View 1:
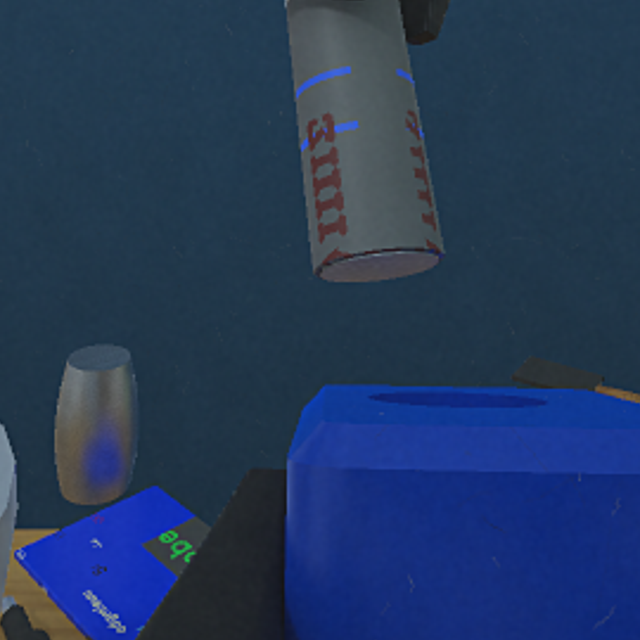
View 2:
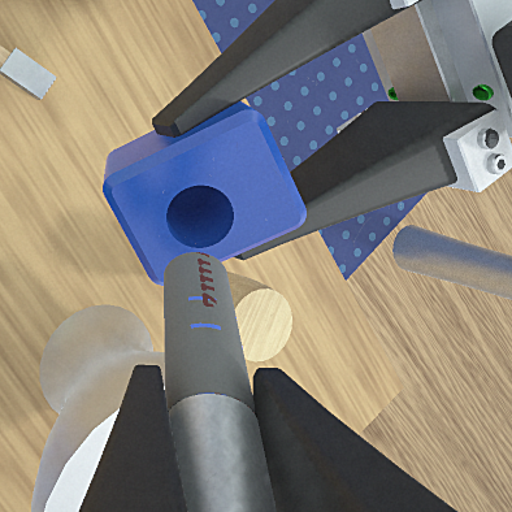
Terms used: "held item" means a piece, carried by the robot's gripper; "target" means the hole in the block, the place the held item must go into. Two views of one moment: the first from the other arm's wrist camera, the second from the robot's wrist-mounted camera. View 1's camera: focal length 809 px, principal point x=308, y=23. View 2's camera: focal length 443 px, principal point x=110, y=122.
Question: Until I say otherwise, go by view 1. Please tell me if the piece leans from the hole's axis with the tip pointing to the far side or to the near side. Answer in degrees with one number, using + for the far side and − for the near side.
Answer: -8
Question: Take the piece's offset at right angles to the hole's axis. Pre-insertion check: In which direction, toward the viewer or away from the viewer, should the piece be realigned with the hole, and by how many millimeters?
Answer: Toward the viewer, 5.9 mm
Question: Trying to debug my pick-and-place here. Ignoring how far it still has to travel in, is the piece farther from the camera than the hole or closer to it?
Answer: Farther
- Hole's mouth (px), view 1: x=456, y=399
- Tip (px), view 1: x=379, y=268
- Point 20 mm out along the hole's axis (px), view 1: x=447, y=186
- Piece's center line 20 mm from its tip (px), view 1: x=355, y=98
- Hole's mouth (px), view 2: x=199, y=217
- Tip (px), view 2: x=195, y=276
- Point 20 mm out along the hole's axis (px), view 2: x=216, y=257
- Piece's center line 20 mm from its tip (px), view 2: x=203, y=352
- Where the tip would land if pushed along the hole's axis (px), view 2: x=187, y=250
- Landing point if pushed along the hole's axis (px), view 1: x=381, y=392
